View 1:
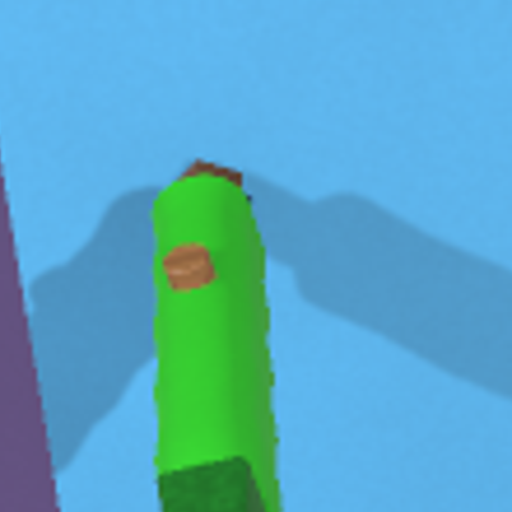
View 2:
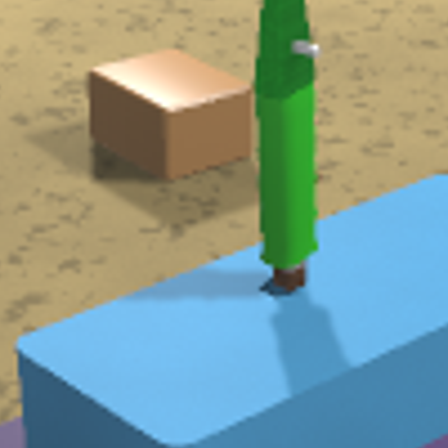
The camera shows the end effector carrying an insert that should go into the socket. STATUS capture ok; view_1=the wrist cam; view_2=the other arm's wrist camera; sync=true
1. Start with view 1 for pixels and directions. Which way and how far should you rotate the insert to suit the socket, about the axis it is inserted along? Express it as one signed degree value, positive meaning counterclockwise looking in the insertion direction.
-10.4°
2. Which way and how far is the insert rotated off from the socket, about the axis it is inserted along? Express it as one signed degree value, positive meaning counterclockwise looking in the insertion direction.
+10.4°
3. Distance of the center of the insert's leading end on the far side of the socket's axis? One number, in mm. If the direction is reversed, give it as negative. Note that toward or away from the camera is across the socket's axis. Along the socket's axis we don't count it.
-2.3
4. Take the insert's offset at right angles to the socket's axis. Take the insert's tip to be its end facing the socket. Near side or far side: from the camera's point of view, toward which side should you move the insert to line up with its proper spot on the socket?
Far side
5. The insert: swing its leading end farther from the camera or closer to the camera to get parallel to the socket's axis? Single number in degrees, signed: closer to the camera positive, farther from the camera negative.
-4.4
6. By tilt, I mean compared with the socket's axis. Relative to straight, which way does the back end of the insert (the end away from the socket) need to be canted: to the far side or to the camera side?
Camera side
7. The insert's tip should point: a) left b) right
b
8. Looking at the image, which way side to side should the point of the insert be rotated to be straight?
Right
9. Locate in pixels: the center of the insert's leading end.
(207, 190)
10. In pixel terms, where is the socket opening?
(207, 214)
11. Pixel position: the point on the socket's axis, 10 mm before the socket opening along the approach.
(206, 289)
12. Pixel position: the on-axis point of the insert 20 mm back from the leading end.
(214, 365)
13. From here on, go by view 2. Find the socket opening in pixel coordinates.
(279, 287)
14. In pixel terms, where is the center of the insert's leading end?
(290, 282)
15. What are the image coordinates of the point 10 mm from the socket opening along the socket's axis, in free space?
(280, 232)
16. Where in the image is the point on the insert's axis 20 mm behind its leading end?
(287, 174)
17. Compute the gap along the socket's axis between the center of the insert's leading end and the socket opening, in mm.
0.4
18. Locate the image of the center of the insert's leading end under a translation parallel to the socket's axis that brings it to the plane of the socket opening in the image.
(290, 284)
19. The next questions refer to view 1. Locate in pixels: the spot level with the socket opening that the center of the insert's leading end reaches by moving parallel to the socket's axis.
(207, 187)
